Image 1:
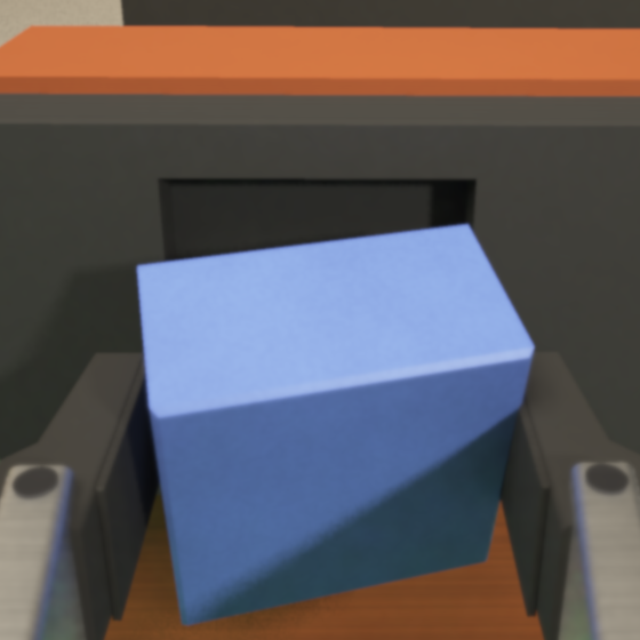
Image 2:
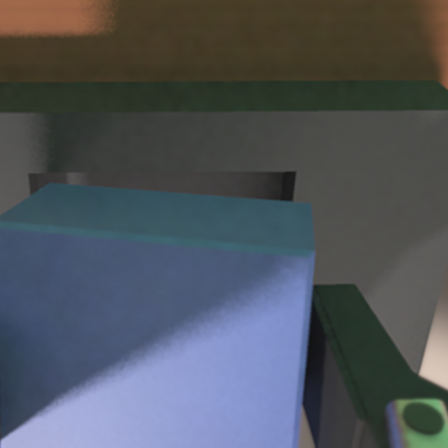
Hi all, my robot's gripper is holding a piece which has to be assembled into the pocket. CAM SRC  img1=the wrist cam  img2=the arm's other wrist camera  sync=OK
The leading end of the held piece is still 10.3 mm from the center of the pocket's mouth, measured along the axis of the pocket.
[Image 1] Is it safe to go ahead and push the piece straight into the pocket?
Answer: Not yet. Swing the piece's rear end 14° left and 14° to the near side, pivoting on its leading end. Shift the piece 1.5 mm right. Then guide it straight in.

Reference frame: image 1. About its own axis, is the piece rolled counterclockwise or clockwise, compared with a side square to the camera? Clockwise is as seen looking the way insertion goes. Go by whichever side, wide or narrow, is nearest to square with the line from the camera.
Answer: clockwise

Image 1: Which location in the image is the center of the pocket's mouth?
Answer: (319, 317)

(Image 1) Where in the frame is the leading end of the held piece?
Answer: (307, 357)

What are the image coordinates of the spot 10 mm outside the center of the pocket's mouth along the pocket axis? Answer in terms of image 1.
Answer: (317, 351)

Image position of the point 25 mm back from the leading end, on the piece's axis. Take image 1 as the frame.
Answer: (346, 499)

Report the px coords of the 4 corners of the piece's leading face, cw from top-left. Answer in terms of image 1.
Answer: (144, 266), (459, 226), (432, 427), (172, 473)

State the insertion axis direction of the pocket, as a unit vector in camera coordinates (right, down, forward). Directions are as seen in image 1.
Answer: [-0.02, -0.39, 0.92]

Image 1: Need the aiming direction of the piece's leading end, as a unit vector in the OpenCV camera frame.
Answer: [-0.25, -0.60, 0.76]

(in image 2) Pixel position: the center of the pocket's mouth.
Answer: (160, 281)

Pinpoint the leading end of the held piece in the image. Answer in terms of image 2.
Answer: (171, 312)

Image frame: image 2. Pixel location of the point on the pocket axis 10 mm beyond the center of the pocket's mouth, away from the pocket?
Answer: (162, 315)

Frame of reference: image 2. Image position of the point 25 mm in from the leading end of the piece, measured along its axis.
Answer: (140, 385)

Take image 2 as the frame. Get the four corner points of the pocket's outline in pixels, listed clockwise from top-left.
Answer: (28, 173), (296, 171), (272, 373), (46, 375)

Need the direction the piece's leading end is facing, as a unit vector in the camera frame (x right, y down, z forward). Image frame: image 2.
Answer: [0.22, -0.22, 0.95]

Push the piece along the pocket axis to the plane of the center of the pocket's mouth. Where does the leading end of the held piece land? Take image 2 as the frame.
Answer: (168, 278)

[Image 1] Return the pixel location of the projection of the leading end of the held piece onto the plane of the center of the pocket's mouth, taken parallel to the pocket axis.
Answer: (309, 321)

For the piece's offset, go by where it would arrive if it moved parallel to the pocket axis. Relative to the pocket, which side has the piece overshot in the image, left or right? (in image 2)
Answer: Right

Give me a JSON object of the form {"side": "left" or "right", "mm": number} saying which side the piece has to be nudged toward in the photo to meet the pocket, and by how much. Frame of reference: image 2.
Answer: {"side": "left", "mm": 1.6}
